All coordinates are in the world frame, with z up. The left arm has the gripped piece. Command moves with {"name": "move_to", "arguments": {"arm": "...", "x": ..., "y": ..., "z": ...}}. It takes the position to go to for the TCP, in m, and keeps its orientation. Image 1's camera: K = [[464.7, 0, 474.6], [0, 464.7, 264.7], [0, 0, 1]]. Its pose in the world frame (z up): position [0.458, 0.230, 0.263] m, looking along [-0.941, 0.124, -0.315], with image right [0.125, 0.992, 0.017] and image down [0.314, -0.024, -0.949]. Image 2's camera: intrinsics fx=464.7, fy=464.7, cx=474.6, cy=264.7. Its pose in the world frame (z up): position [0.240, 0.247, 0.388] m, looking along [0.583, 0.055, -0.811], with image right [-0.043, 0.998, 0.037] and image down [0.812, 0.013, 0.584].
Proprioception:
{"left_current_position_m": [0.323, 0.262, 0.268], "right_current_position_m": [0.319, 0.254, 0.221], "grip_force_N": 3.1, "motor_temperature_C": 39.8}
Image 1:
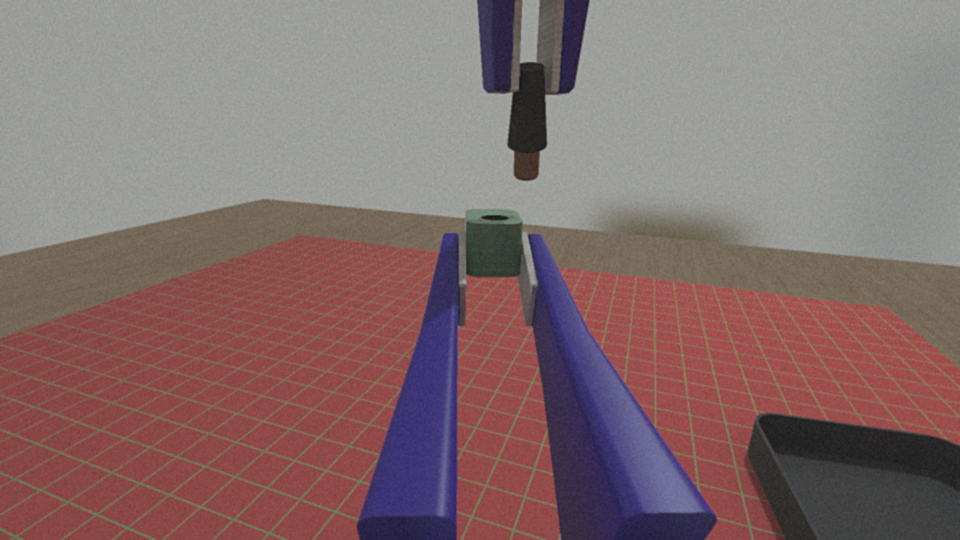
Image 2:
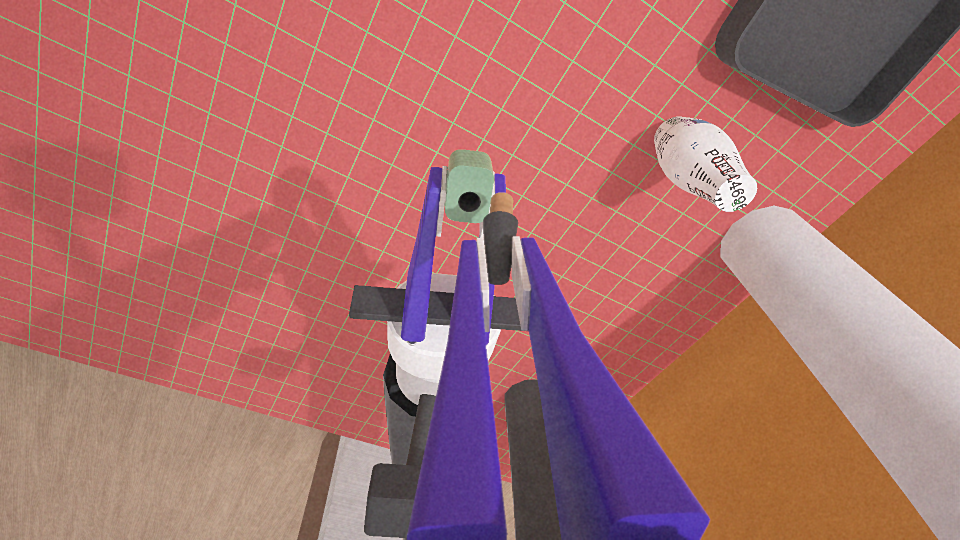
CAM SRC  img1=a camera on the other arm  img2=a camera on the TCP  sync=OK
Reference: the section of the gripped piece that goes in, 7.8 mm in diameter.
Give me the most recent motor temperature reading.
39.8 C
